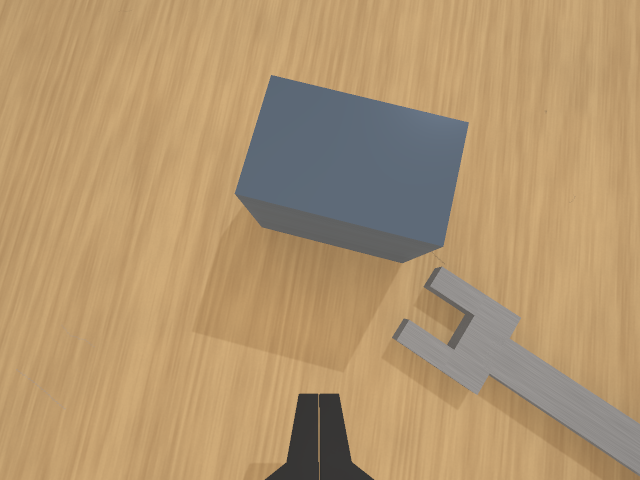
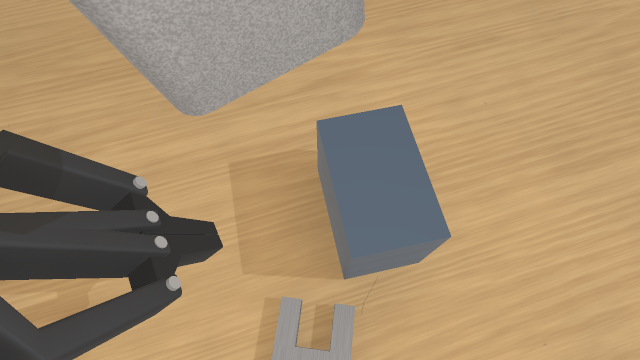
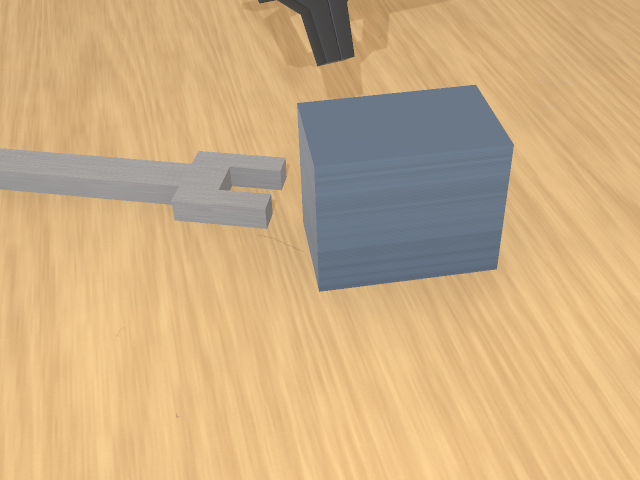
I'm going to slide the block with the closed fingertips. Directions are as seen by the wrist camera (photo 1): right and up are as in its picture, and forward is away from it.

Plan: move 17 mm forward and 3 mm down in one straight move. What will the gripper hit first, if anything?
Nothing

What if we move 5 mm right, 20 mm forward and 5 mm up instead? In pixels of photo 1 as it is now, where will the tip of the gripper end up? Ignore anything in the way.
(333, 370)

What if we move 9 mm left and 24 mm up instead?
(290, 333)
